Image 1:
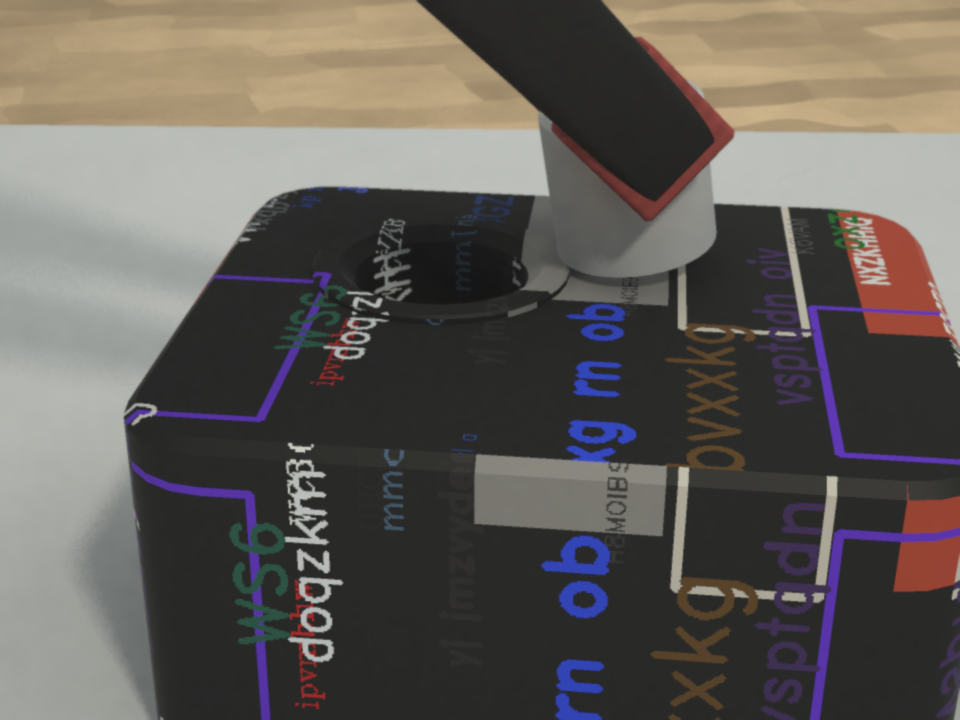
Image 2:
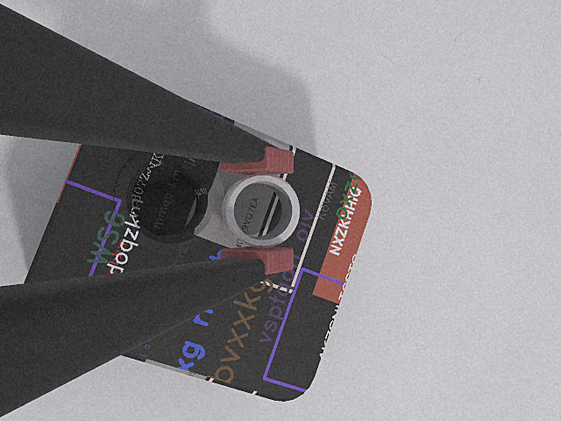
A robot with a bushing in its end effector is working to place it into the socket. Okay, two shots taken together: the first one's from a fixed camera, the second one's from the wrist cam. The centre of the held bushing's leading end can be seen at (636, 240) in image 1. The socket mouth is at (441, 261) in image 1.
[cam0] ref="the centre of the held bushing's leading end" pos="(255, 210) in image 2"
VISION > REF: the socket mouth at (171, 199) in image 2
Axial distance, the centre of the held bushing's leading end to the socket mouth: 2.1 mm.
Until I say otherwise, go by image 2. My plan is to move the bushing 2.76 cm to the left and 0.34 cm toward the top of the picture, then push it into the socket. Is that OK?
Not yet. Tilt the bushing's rear end 10 degrees to the right, pivoting on its leading end. Then make that move, and push it straight in.
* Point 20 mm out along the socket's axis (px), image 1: (440, 124)
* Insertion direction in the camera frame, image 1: [-0.01, 0.89, 0.45]
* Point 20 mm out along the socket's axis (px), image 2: (181, 197)
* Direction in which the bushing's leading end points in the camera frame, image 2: [-0.15, -0.01, 0.99]
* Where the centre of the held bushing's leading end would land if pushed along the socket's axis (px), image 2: (253, 210)
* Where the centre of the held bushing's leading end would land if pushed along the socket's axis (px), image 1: (635, 253)
